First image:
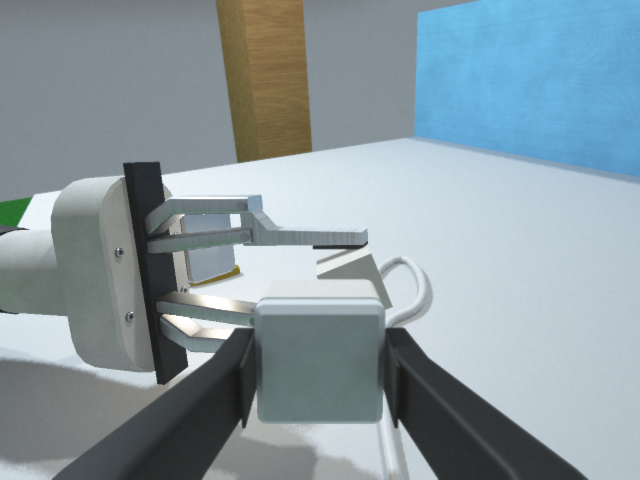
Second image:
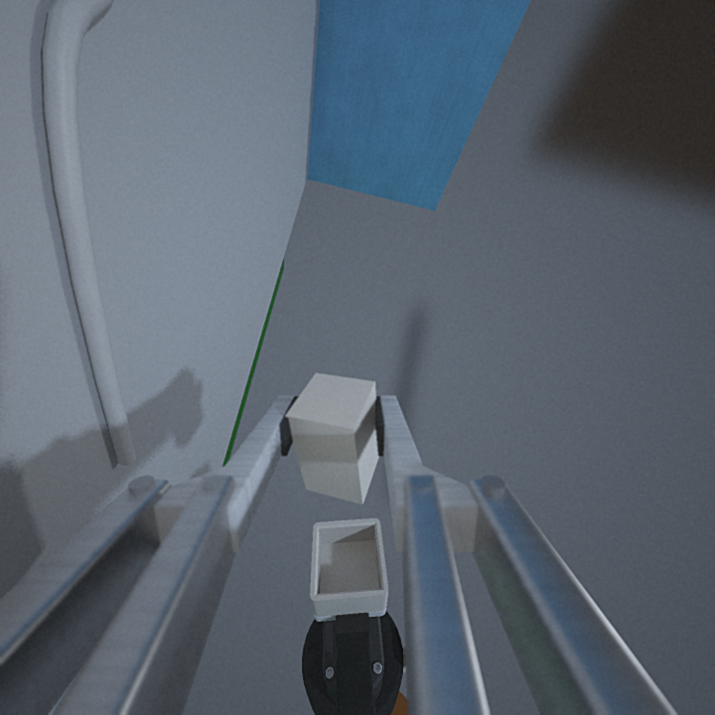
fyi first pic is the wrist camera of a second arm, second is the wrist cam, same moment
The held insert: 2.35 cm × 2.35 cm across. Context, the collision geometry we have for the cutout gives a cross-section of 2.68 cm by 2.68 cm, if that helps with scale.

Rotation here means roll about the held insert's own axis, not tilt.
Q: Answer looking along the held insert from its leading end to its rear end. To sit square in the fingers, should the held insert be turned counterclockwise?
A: no
